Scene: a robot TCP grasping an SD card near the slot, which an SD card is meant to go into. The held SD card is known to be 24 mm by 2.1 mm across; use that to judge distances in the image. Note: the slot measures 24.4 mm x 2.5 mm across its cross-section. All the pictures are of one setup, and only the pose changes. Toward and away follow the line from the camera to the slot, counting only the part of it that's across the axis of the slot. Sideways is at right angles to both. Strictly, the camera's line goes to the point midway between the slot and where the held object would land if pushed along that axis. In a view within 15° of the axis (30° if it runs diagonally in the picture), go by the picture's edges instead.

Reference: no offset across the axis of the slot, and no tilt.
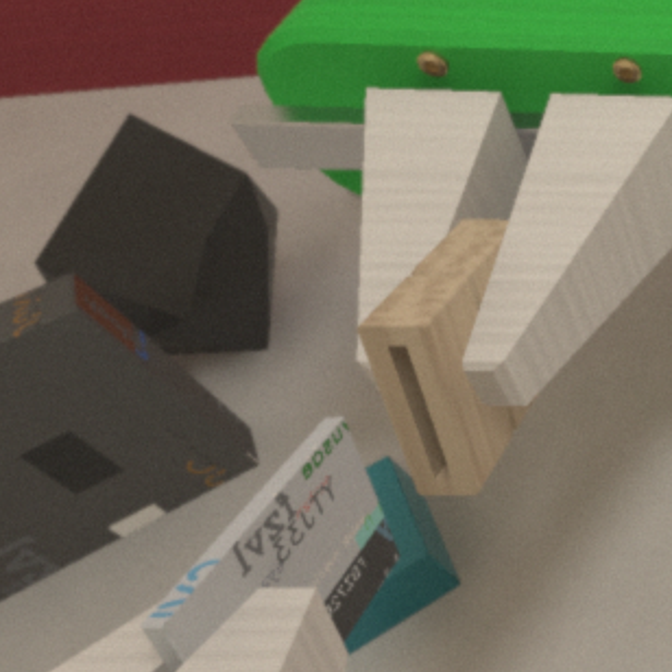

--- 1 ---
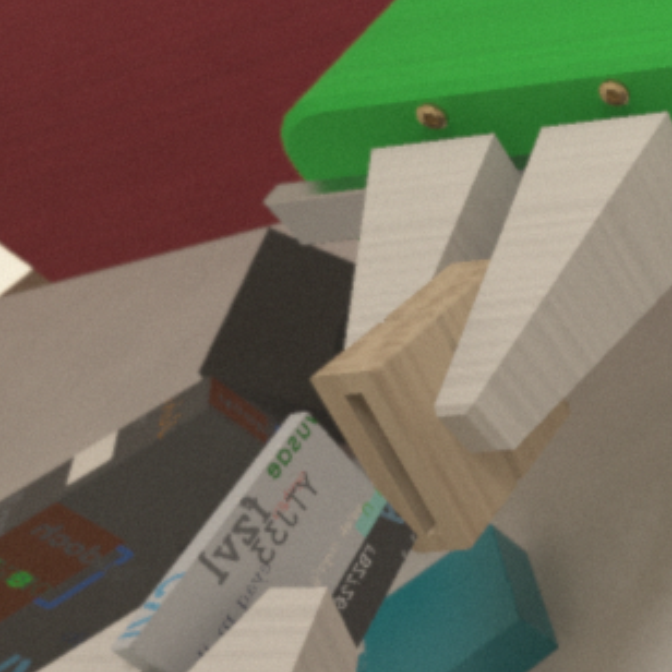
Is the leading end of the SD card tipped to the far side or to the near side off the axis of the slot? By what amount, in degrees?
Near side, 2 degrees
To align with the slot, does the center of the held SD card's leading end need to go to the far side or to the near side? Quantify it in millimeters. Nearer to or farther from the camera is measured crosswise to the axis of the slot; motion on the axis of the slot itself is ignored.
Far side, 2 mm
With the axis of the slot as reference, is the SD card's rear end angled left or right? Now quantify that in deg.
Right, 10 degrees
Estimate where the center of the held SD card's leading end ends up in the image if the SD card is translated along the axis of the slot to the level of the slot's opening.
(386,450)

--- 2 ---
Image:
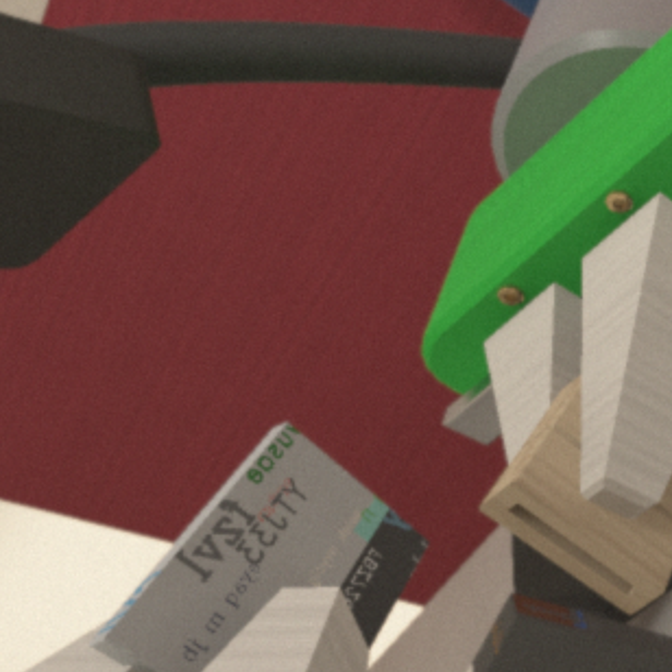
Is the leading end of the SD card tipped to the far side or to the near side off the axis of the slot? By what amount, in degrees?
0 degrees
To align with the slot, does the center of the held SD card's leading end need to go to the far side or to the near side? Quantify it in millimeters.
Far side, 13 mm
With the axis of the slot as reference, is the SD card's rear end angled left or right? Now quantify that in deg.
Right, 6 degrees
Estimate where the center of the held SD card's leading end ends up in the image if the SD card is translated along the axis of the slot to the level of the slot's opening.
(427,408)

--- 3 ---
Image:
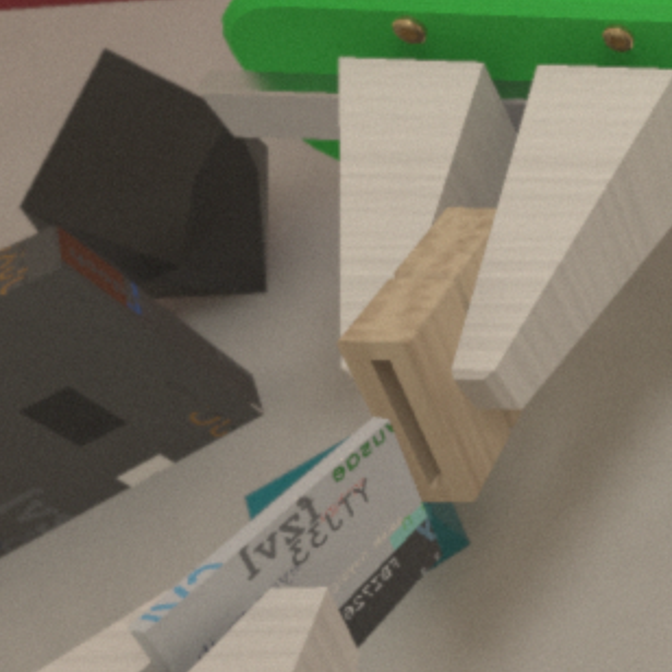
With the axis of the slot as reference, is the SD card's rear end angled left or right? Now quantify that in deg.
Left, 13 degrees
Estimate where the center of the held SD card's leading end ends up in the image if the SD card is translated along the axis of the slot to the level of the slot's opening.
(445,431)

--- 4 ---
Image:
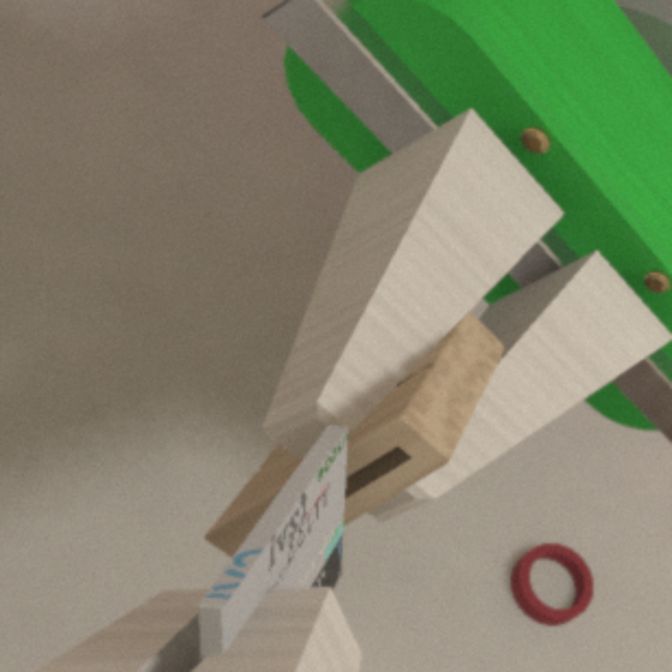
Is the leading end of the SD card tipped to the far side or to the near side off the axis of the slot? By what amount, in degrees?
0 degrees
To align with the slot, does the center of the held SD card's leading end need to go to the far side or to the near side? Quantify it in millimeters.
Far side, 2 mm
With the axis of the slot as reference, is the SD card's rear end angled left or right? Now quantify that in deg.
0 degrees
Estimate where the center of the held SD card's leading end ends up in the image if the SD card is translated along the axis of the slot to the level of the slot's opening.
(343,489)

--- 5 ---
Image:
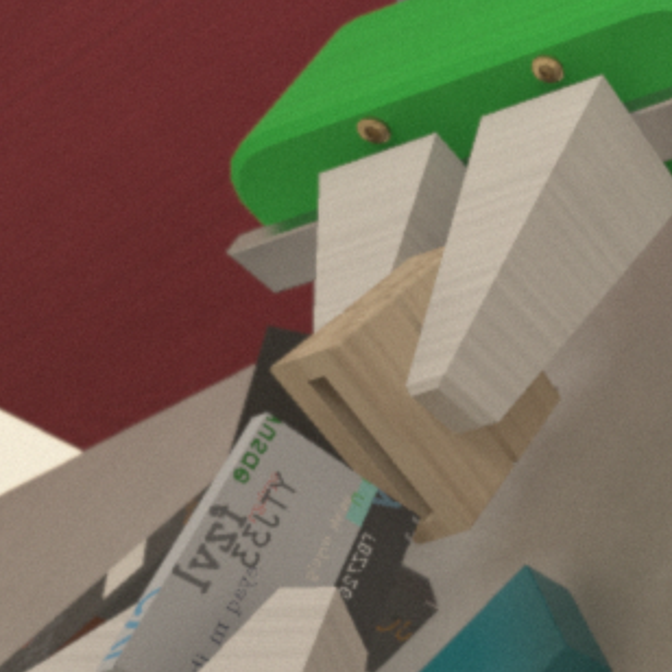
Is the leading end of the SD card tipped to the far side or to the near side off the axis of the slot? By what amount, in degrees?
Near side, 6 degrees
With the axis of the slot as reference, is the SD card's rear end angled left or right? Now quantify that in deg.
Right, 14 degrees
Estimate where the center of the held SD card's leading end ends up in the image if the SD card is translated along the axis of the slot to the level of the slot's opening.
(359,452)

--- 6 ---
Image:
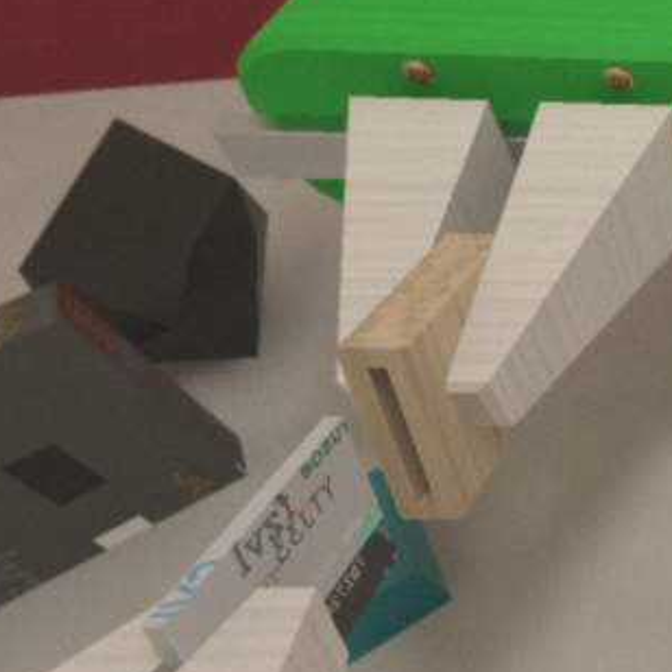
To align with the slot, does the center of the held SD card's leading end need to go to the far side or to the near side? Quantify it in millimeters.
0 mm
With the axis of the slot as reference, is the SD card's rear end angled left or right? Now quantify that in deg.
0 degrees
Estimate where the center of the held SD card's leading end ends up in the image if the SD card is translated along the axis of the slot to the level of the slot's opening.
(402,439)
